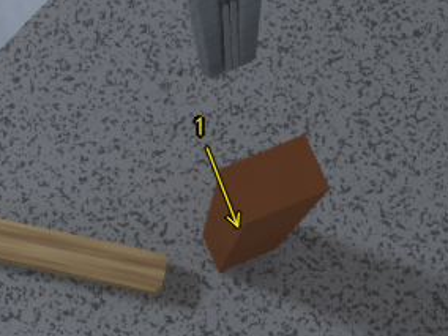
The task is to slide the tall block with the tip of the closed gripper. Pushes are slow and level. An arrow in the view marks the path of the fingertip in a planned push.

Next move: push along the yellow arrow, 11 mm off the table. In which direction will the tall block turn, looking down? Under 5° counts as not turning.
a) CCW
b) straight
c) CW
b
